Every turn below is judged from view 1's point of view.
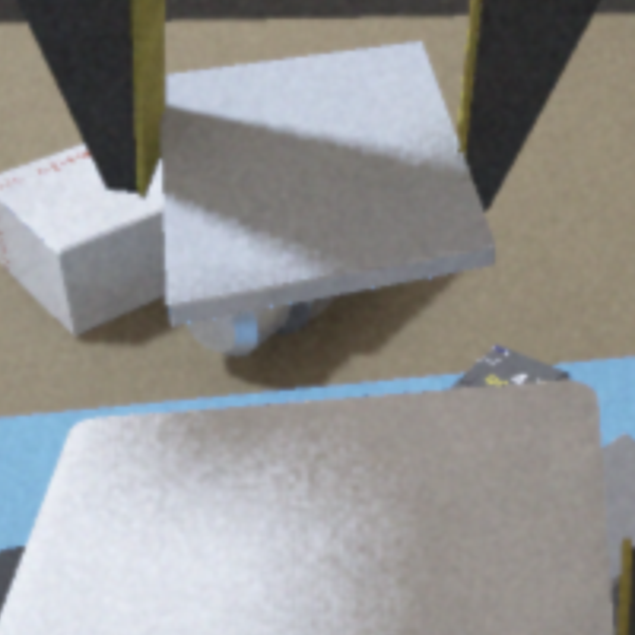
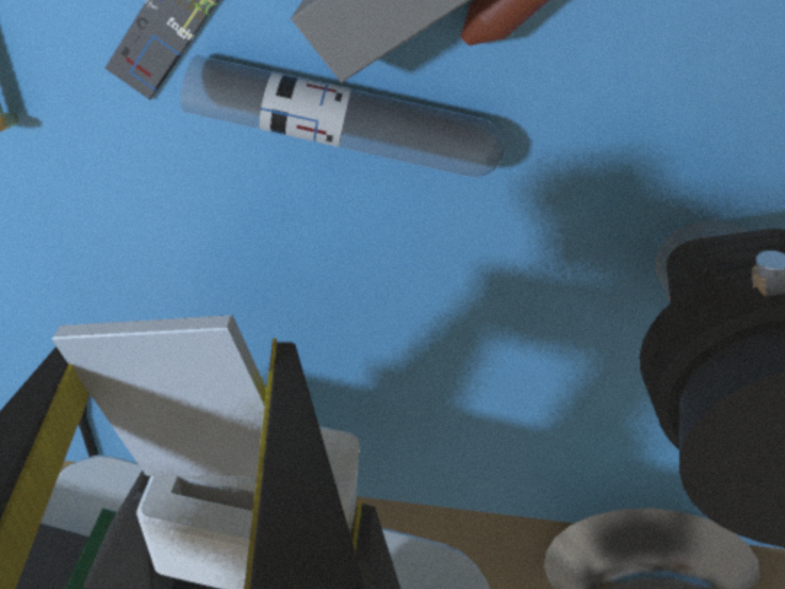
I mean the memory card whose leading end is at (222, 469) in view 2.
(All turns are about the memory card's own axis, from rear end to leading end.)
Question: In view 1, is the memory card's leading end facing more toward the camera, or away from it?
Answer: Toward

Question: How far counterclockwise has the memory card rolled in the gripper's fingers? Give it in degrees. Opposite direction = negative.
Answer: 7
